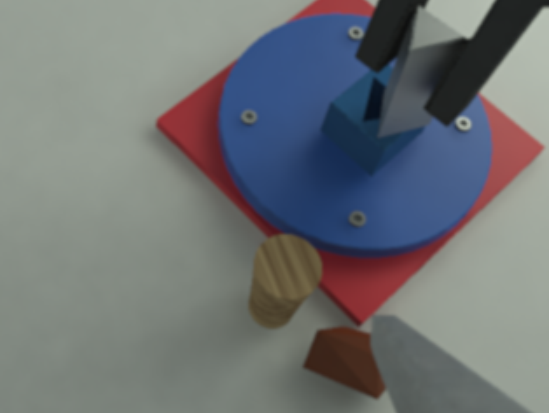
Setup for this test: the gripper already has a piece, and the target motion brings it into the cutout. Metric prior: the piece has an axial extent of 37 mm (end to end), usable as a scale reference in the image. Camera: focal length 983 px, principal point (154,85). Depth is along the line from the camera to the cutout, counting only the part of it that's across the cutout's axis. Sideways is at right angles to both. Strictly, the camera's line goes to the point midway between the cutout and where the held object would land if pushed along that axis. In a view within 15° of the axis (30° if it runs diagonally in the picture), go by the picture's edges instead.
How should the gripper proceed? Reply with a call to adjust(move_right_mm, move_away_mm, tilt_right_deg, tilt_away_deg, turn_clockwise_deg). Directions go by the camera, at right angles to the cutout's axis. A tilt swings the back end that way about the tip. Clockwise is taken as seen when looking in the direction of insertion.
adjust(-4.4, 4.6, 3, 1, 4)

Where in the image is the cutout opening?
(384,103)

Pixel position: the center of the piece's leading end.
(396,118)

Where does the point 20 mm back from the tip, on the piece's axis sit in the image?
(414,74)

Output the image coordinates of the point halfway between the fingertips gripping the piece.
(410,81)

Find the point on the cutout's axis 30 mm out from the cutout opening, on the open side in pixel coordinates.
(415,35)

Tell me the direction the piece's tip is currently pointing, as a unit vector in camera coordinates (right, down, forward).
[0.00, 0.55, 0.84]

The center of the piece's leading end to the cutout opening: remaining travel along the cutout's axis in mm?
3 mm

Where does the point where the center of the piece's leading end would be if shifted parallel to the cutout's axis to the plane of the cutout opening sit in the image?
(394,124)
